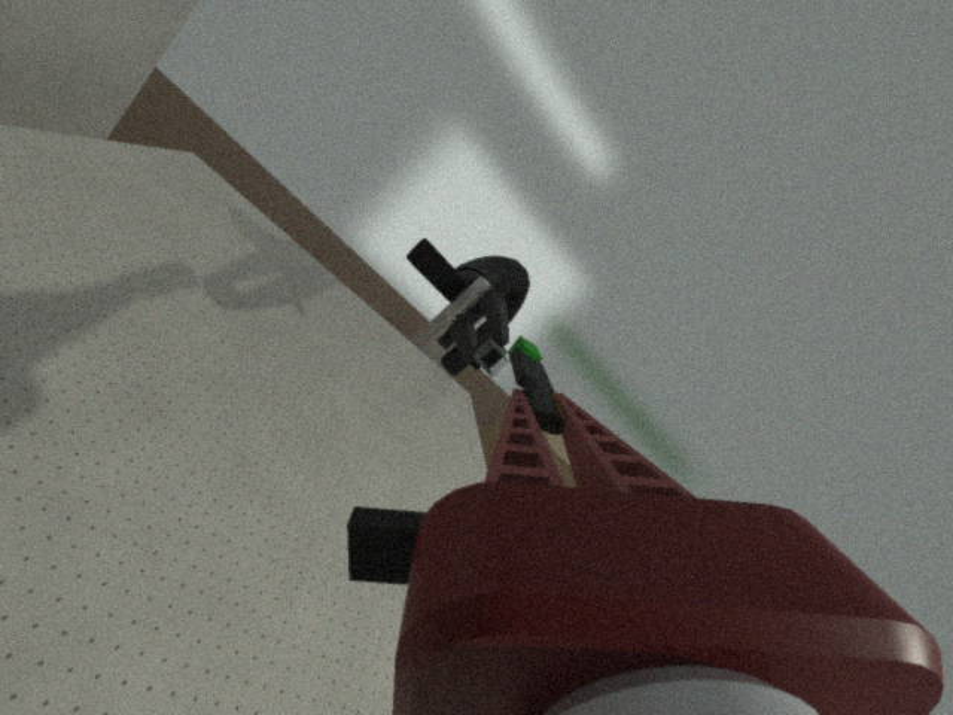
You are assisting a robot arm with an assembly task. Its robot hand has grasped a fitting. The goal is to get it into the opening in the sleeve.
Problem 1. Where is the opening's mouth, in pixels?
(493, 361)

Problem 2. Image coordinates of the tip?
(522, 348)

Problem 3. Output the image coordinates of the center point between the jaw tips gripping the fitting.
(537, 394)

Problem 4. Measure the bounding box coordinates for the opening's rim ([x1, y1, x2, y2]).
[478, 347, 507, 374]

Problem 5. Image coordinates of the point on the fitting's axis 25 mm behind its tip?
(527, 364)

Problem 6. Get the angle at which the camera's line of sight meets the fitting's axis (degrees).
22

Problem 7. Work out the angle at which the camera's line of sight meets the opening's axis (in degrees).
22

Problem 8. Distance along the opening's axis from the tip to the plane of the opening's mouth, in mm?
Unclear at this size: roughly 3 to 28 mm. A closer look would help.

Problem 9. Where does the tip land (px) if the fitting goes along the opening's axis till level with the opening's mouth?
(515, 340)

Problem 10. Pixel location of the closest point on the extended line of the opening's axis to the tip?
(497, 370)

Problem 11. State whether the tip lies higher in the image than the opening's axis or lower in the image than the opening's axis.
higher

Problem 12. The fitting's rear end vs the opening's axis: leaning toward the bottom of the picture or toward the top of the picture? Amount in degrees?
4° down

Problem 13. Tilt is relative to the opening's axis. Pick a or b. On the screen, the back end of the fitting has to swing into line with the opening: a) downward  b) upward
b

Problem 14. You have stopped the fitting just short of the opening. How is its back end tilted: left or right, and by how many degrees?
Left, 7°

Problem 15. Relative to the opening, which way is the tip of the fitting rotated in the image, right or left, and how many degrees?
Right, 7 degrees

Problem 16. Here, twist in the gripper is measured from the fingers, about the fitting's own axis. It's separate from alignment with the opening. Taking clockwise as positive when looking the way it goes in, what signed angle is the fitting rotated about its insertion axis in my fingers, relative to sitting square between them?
28°

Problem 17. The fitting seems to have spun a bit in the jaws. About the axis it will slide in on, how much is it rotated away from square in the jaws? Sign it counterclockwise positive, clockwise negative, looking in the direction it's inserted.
-28°

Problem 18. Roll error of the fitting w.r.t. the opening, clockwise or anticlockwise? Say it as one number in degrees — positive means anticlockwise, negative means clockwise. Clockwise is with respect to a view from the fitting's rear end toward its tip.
13

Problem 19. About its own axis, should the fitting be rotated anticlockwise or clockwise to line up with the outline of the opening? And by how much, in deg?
13° clockwise
